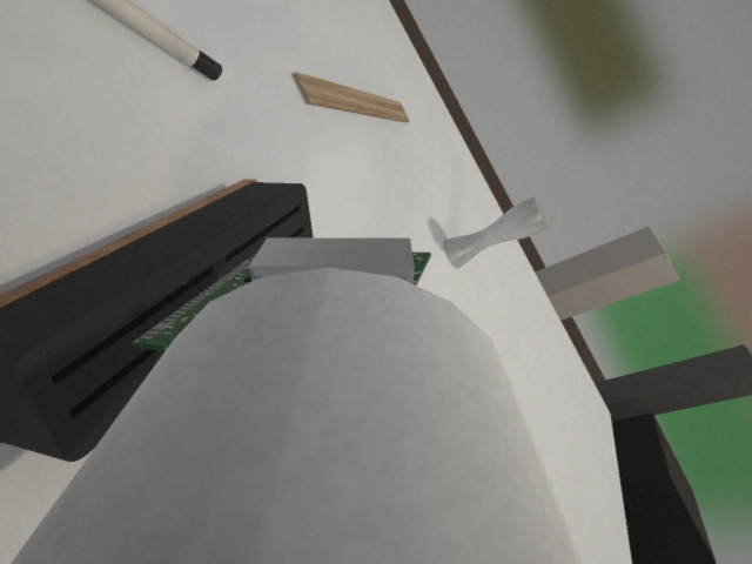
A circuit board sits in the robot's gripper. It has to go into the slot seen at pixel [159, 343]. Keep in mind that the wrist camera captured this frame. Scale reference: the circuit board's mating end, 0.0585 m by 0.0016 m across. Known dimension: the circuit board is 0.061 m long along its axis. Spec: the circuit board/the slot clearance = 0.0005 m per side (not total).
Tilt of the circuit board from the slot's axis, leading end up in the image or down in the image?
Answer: Down
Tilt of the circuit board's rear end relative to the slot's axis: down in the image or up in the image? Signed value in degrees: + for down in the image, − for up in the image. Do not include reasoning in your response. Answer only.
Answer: -3
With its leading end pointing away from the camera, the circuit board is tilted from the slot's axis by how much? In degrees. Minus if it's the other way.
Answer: 2
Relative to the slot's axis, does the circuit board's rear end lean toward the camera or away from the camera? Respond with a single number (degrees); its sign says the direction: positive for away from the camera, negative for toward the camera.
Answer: -2
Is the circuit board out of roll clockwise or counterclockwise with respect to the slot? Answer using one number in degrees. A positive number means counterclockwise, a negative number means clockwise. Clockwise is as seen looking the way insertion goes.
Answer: -1
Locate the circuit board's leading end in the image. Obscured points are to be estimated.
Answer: (209, 288)
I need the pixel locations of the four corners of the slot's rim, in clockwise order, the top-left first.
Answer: (68, 411), (219, 292), (220, 298), (72, 419)
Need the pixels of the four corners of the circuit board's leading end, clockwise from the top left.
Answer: (134, 340), (260, 249), (261, 253), (136, 345)
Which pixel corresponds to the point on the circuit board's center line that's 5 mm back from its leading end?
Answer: (223, 289)
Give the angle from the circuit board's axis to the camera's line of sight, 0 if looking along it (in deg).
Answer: 50 degrees
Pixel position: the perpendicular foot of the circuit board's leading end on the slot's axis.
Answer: (198, 350)
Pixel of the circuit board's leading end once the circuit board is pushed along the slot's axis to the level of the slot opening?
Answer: (171, 284)
